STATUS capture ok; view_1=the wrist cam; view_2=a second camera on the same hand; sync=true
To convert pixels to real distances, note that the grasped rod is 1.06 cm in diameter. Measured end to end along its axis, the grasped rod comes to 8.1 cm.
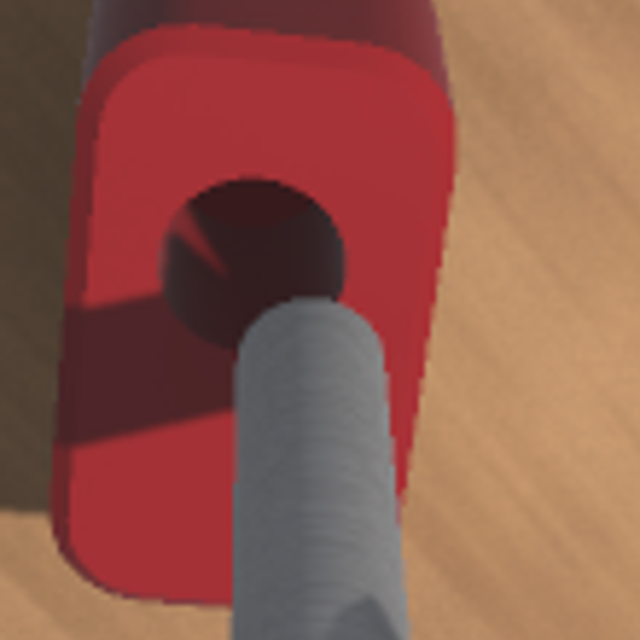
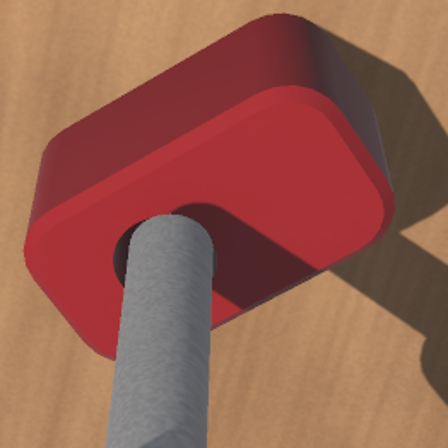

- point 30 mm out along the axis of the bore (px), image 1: (253, 466)
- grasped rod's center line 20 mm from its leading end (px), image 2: (164, 342)
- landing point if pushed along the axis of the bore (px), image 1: (308, 324)
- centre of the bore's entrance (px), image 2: (165, 261)
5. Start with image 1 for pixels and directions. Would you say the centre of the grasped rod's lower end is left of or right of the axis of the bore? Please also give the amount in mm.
4.0 mm right
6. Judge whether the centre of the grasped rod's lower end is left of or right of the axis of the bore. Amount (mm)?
4.0 mm right
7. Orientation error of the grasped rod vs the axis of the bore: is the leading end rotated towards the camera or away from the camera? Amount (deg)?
2° away
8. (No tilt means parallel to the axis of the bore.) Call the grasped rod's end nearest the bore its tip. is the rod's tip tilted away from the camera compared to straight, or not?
yes
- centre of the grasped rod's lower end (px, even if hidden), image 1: (310, 363)
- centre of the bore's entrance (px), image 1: (252, 266)
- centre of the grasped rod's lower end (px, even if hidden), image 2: (171, 247)
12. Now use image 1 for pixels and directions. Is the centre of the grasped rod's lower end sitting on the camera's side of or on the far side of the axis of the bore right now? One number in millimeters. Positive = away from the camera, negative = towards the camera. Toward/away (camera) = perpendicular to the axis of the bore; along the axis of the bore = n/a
4.7
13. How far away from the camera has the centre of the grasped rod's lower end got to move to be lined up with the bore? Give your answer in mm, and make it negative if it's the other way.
-4.7
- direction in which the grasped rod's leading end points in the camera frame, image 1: [-0.03, -0.52, 0.86]
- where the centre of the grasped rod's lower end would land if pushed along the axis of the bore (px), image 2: (172, 221)
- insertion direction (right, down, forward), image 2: [0.04, -0.44, 0.90]
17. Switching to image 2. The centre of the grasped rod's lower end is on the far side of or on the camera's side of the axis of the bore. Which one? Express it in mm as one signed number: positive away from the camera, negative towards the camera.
-6.2
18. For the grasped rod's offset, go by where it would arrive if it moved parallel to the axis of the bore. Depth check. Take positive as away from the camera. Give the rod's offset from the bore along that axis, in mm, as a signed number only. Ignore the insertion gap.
-6.2
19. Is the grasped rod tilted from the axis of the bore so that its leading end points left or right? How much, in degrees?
1° right
